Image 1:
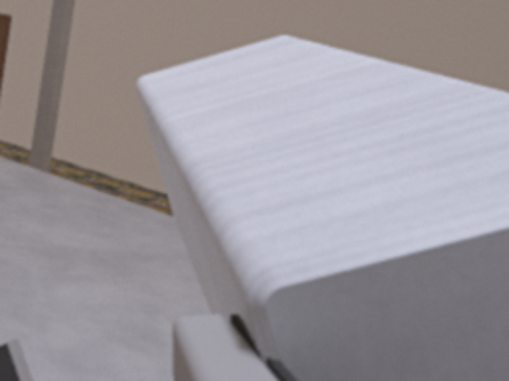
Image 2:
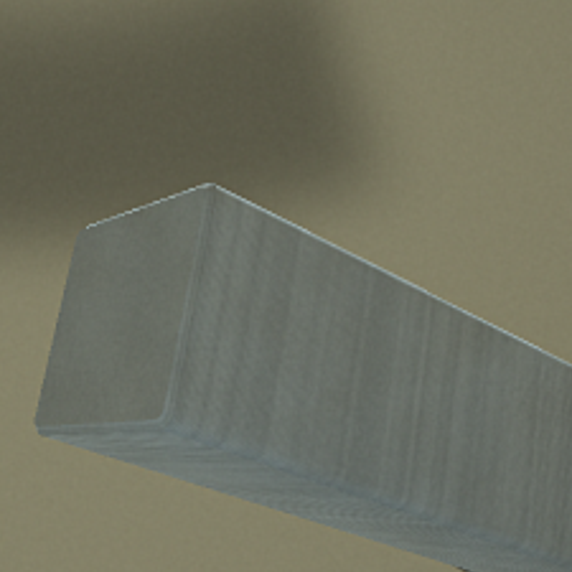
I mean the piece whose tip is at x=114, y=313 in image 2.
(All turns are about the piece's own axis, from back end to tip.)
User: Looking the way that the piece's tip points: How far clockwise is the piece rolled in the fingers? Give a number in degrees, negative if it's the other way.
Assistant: -16
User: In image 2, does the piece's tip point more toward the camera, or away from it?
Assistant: toward
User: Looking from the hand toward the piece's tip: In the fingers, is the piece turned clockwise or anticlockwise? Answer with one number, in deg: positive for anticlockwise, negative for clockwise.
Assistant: +16
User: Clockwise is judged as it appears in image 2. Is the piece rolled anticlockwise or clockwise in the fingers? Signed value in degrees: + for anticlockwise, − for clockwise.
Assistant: -16
